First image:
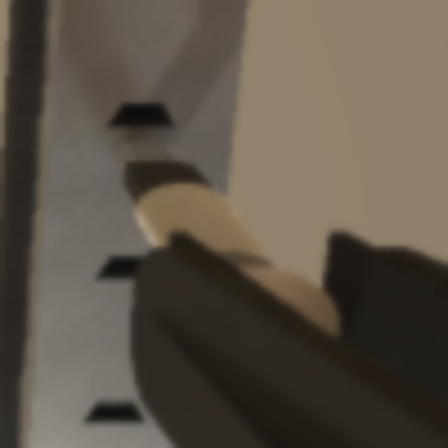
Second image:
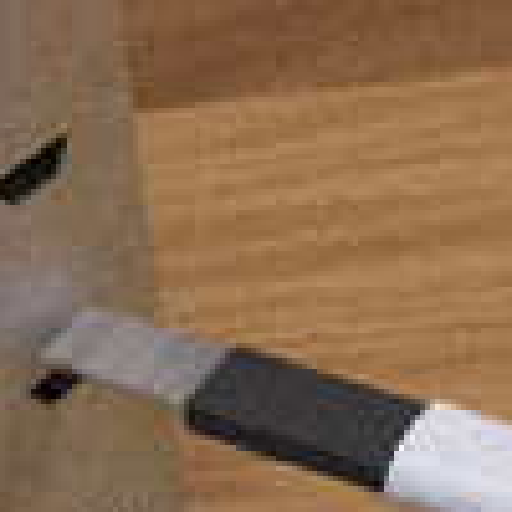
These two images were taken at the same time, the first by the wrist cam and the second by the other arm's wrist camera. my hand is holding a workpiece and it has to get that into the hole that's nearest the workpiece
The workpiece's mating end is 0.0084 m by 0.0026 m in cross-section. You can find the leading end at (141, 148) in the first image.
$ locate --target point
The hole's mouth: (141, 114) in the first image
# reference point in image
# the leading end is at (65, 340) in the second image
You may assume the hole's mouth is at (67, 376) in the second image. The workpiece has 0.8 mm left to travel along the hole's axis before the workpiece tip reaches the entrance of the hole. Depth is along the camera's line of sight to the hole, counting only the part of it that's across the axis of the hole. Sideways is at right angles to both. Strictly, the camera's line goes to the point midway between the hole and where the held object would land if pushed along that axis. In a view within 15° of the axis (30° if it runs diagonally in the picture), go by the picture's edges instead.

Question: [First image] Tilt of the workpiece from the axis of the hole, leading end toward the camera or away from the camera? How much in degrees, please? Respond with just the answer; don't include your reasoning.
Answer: Away, 7 deg

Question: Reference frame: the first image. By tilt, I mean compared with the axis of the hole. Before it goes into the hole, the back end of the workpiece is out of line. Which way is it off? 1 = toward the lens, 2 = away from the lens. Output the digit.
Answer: 1

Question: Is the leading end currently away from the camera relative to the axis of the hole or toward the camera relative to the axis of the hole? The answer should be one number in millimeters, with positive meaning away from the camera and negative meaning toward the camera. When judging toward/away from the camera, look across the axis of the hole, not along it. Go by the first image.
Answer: 2.5

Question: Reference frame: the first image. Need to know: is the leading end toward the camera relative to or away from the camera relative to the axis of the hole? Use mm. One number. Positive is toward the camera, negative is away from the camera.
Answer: -2.5

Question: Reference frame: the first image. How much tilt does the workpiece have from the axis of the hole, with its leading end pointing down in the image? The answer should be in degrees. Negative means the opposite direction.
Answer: -6

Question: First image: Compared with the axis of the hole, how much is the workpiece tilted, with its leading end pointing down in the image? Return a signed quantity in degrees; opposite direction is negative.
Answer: -6
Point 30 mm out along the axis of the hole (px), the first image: (212, 151)
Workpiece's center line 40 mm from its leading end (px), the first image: (186, 217)
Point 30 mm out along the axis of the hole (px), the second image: (309, 504)
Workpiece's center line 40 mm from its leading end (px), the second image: (442, 460)
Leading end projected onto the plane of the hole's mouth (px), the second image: (59, 337)
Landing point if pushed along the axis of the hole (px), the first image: (139, 147)

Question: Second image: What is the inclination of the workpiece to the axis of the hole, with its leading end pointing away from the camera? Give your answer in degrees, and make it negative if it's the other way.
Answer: -4

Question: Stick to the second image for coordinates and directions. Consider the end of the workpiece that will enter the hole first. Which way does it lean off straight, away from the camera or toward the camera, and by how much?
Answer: Toward the camera, 4°

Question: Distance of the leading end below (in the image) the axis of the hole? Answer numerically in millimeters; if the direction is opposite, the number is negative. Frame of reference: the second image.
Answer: -3.0

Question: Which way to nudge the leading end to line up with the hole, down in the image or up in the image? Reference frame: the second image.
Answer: Down
